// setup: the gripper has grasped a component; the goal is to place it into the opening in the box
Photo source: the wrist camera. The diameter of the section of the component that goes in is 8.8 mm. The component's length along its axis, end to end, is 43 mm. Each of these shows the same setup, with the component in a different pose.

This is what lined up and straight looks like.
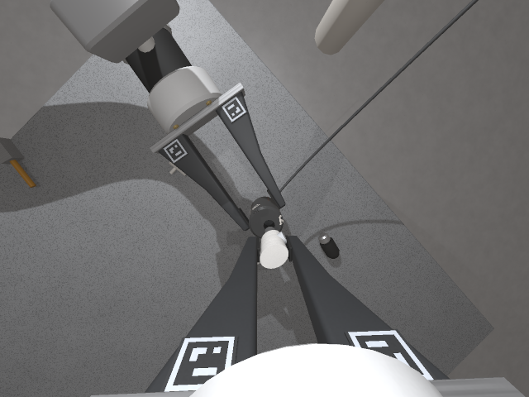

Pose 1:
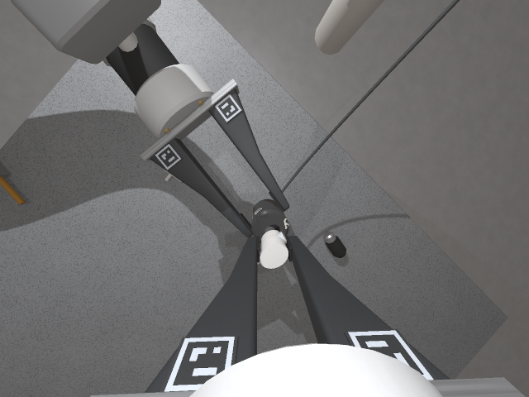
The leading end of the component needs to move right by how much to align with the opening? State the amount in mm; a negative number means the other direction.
3.2
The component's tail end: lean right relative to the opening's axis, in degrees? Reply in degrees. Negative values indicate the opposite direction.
-1.0

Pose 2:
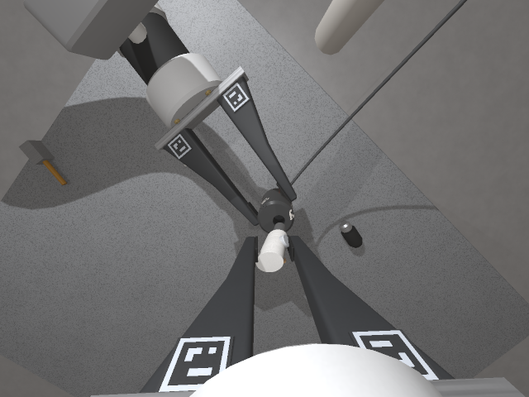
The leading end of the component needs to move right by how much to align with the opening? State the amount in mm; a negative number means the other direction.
-1.2
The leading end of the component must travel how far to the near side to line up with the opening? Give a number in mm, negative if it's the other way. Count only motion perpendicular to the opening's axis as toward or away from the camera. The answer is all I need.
2.4
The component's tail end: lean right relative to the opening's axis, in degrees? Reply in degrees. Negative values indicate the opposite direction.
-8.8

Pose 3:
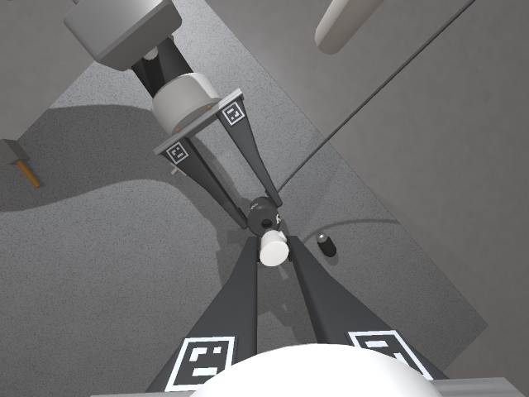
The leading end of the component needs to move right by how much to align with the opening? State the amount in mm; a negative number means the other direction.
-1.7
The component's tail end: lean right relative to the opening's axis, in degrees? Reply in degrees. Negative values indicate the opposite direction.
0.8
